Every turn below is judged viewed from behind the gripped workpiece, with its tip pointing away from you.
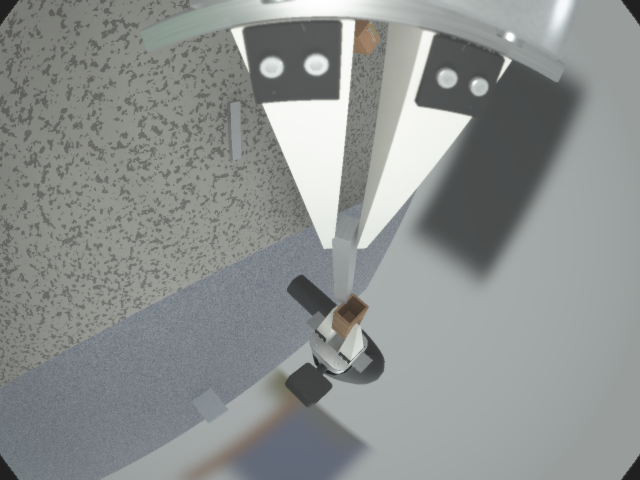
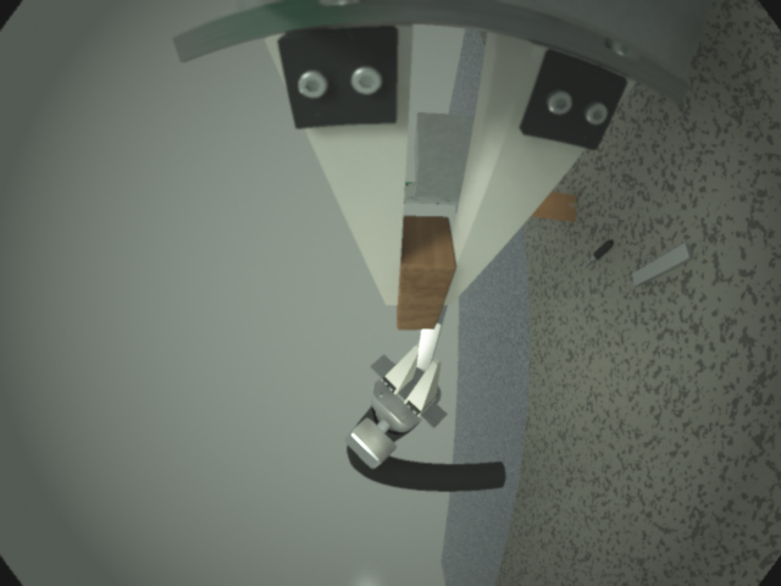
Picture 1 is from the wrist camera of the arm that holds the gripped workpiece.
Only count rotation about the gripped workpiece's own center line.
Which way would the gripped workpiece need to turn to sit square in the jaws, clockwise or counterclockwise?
Counterclockwise
